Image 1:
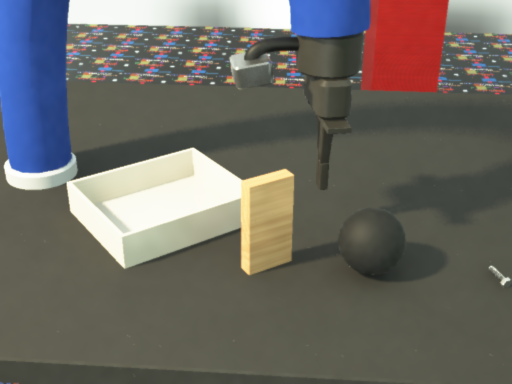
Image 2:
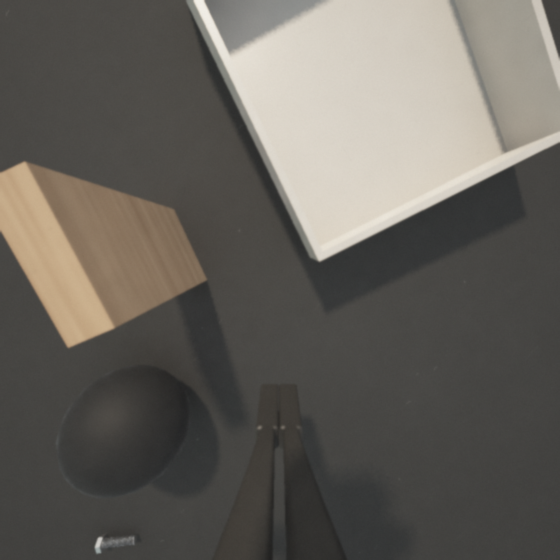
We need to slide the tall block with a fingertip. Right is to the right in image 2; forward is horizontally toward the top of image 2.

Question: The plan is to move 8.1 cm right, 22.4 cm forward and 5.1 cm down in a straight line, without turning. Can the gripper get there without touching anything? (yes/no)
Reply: no
